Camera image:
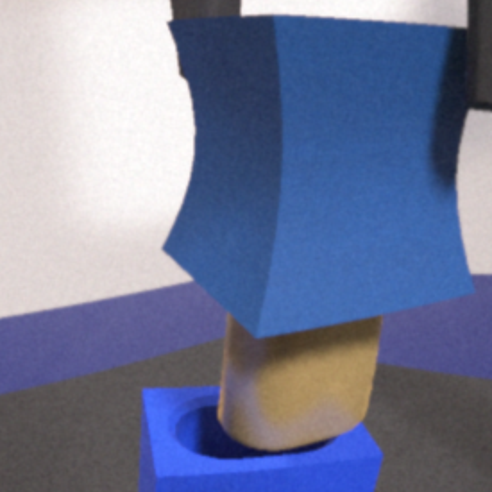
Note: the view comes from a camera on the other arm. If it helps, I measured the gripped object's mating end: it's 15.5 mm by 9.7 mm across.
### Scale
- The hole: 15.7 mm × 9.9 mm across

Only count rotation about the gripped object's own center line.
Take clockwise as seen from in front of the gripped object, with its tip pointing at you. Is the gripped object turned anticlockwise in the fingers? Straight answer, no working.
Yes

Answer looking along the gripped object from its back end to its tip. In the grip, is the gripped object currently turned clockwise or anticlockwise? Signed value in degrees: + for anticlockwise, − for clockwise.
-27

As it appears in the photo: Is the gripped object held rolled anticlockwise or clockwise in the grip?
Clockwise

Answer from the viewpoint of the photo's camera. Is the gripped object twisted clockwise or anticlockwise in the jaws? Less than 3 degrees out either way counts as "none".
Clockwise
